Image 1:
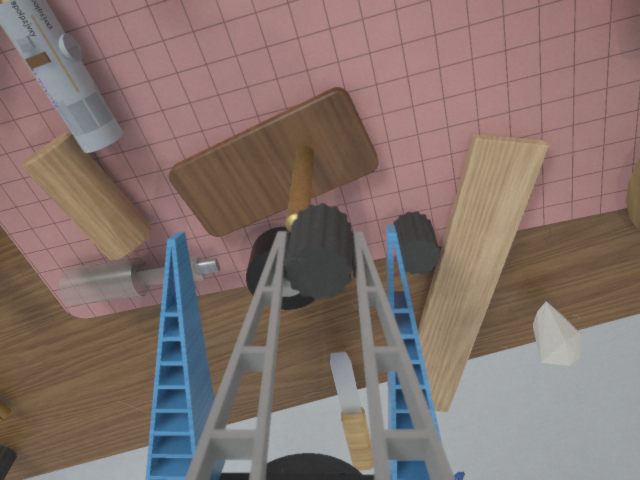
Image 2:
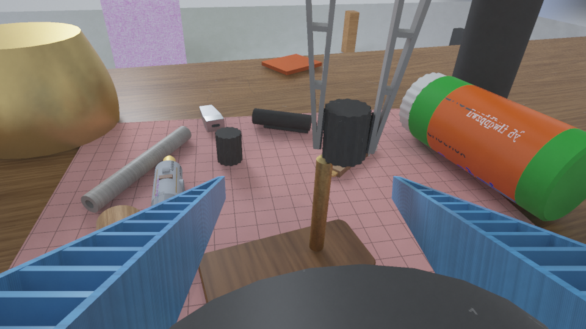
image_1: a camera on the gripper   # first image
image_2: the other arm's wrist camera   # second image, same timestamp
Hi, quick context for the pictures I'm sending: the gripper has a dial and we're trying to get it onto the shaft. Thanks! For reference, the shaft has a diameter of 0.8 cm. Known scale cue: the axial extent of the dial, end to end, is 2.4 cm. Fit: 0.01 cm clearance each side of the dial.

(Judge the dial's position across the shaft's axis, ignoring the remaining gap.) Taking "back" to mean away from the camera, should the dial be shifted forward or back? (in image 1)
back
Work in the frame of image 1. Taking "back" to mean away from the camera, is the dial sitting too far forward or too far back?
too far forward
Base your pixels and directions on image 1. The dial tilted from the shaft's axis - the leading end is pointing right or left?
Right
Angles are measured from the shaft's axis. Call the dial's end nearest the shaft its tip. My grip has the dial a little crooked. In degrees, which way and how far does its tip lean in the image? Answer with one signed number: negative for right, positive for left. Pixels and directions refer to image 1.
-2°
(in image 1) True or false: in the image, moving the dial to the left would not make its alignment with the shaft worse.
True
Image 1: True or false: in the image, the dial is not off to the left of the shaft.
True
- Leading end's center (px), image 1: (321,228)
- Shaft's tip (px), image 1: (297,227)
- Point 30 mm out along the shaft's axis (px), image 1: (290,285)
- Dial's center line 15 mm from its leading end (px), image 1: (319,255)
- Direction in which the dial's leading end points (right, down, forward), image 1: [0.05, -0.57, 0.82]
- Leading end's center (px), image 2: (343,155)
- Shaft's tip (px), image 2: (325,156)
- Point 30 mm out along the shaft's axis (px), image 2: (331,94)
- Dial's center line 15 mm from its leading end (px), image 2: (346,126)
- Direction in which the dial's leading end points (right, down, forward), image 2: [-0.01, 0.84, 0.54]
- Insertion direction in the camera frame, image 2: [-0.04, 0.84, 0.54]
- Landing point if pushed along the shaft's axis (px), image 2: (343,157)
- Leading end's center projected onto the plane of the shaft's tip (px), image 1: (321,227)
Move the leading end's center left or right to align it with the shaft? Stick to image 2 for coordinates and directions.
Left
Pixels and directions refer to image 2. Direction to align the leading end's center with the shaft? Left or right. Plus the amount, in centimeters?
0.82 cm left
